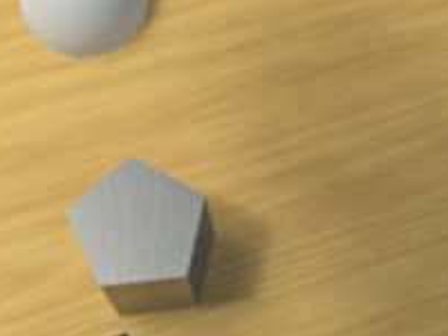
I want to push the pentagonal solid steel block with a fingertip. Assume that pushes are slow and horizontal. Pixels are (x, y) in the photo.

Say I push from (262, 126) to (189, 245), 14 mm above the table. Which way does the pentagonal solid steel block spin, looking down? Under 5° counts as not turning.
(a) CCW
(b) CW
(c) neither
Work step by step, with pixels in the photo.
In the photo, it goes mostly down.
The center of mass is at (146, 243).
The push's line passes right of the center of mass.
Pushing down, right of the center of mass, turns it clockwise.
Answer: b
